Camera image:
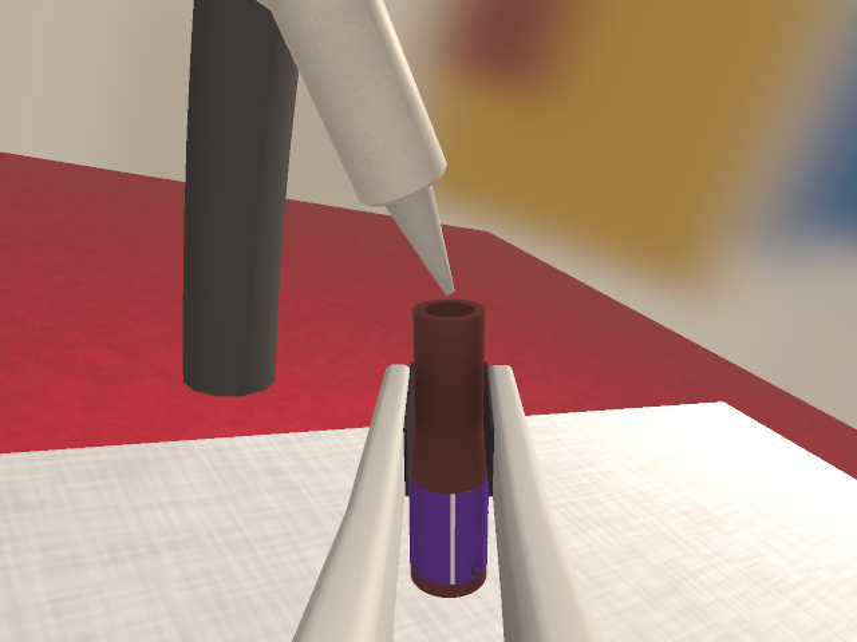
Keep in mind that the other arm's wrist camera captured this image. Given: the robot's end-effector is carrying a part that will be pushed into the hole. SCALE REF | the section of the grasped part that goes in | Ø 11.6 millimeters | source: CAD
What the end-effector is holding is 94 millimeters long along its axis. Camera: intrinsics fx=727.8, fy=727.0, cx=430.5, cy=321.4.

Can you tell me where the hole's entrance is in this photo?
(449, 309)
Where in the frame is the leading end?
(449, 292)
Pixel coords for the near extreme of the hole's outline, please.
(449, 317)
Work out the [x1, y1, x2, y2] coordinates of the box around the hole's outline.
[423, 301, 475, 316]
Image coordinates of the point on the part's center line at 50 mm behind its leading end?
(358, 78)
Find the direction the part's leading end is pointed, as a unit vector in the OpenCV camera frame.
[0.36, 0.81, 0.46]
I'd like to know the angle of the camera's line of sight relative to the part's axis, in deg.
64 degrees
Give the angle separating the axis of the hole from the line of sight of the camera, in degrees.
73 degrees
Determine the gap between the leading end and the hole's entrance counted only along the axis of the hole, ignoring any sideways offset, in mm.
4.8 mm
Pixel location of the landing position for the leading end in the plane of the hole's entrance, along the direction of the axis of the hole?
(449, 312)
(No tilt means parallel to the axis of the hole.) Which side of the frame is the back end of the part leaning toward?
Left
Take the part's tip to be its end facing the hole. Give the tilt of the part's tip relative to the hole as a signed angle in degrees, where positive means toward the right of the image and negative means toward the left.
+21°
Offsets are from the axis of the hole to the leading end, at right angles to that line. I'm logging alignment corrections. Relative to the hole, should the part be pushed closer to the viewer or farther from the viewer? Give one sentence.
It should be pushed farther from the viewer.
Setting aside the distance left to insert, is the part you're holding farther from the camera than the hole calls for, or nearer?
Nearer
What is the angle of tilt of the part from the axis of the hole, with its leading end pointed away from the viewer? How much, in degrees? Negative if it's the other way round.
12
